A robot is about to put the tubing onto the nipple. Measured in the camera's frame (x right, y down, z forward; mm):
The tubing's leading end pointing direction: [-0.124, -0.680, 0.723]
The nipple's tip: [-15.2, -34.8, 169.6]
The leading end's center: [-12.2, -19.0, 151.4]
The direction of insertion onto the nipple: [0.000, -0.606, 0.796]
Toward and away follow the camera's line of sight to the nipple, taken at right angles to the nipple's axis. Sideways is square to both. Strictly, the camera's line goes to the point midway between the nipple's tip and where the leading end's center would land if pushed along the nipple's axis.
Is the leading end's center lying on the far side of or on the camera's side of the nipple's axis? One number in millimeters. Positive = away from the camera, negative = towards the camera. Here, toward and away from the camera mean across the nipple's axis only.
+1.0
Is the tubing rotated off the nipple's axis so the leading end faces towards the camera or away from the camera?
towards
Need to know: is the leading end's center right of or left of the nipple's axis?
right
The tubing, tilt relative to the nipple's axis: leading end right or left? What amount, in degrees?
8 deg left
